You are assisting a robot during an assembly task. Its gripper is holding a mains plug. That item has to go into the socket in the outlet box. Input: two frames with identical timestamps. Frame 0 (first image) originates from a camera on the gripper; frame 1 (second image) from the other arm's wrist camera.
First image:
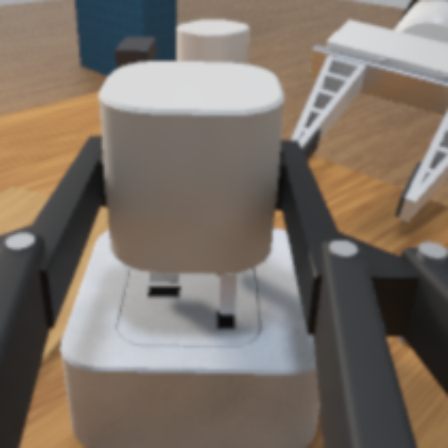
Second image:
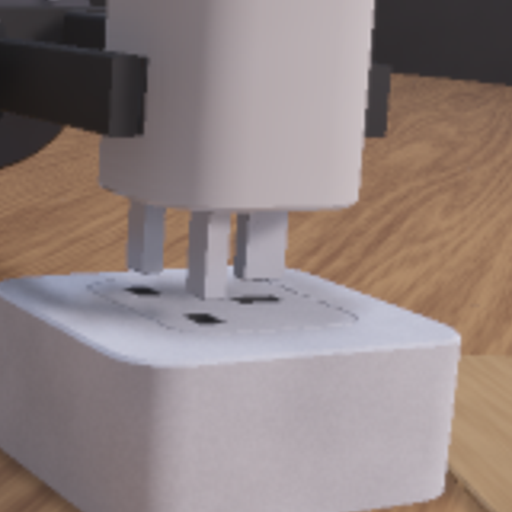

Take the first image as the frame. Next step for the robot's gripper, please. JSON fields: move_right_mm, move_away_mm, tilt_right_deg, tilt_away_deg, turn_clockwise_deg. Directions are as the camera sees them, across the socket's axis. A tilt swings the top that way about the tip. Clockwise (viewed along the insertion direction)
{"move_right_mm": -0.2, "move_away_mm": -0.4, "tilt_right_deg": 0, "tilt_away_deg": 0, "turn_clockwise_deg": 0}
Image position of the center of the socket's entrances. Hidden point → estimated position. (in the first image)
[191, 292]
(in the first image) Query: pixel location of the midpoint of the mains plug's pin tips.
[192, 280]
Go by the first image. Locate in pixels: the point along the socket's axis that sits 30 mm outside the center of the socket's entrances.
[191, 197]
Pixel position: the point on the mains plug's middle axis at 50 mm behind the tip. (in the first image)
[193, 108]
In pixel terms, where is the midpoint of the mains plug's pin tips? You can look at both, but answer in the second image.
[221, 281]
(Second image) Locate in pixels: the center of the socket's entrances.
[220, 301]
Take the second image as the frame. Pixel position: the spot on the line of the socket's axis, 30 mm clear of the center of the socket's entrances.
[231, 131]
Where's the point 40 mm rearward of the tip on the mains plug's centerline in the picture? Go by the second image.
[236, 51]
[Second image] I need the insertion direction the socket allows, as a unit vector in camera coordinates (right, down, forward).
[-0.07, 0.94, 0.34]
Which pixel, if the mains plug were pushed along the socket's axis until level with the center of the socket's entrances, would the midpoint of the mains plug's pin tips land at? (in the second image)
[220, 302]
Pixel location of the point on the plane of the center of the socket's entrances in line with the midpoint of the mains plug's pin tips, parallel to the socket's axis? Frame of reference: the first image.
[192, 291]
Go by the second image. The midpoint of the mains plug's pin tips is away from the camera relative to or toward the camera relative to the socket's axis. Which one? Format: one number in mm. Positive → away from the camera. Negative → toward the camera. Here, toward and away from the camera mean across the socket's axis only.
0
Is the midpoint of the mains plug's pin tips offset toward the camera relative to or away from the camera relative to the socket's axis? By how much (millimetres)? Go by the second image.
0 mm
